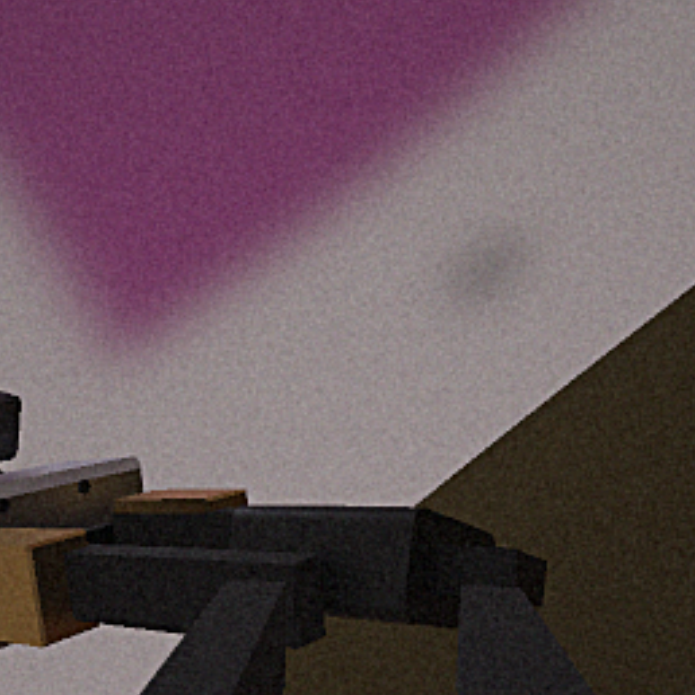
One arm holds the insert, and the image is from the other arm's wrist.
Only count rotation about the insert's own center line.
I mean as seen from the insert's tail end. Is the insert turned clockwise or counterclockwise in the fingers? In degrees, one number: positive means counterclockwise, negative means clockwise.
20
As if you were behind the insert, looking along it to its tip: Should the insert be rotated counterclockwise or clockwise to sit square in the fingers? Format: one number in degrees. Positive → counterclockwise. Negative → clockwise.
-20
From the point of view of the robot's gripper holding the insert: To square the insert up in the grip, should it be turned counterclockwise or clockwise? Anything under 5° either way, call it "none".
Clockwise
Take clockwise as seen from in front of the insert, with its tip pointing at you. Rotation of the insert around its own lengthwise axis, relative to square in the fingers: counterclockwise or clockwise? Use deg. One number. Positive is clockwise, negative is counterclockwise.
20
